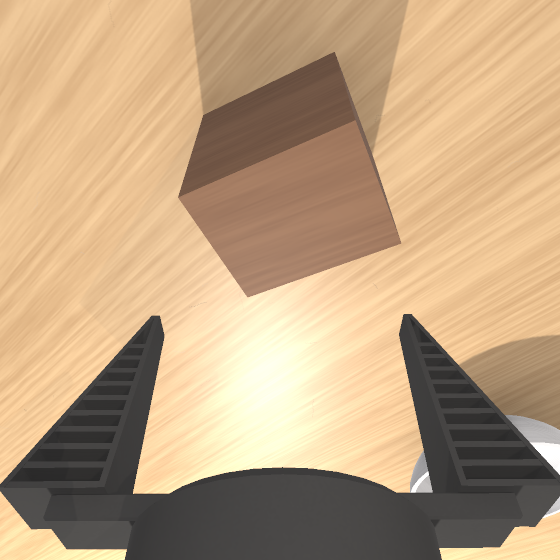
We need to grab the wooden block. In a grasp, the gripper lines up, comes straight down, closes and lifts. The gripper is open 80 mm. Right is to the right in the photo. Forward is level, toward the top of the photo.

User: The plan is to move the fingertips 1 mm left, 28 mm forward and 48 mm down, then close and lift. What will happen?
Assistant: It's held firmly, and lifts cleanly.

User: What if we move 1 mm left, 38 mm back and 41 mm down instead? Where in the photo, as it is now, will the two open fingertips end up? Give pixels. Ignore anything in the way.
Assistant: (190, 319) and (368, 318)

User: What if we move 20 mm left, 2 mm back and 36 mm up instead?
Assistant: (67, 425) and (353, 423)

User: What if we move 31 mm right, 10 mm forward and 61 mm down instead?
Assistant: (259, 203) and (451, 202)

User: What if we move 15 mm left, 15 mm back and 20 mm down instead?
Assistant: (137, 316) and (344, 314)
